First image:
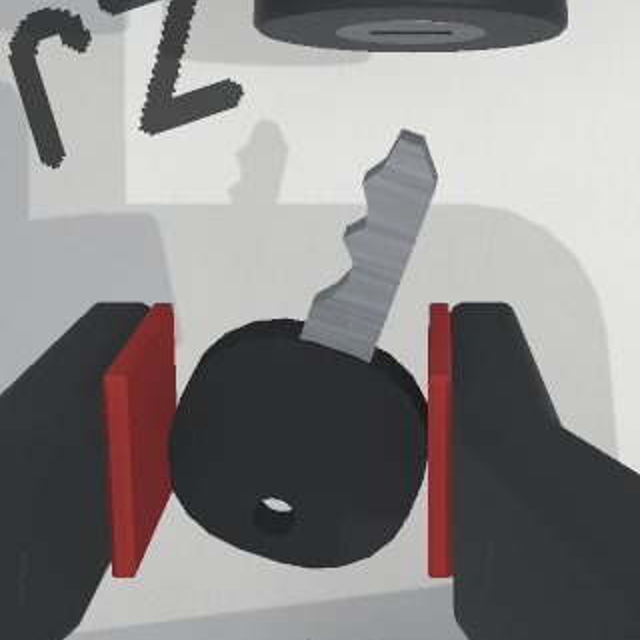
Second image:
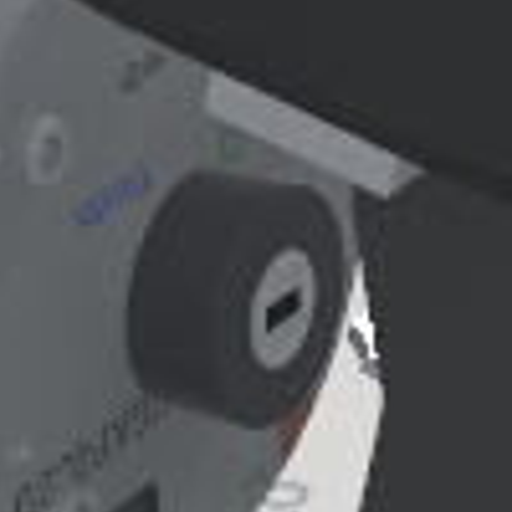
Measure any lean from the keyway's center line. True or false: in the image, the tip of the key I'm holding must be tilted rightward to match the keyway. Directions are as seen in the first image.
False
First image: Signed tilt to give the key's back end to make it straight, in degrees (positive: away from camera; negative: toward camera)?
-25°
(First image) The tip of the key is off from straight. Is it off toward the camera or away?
toward
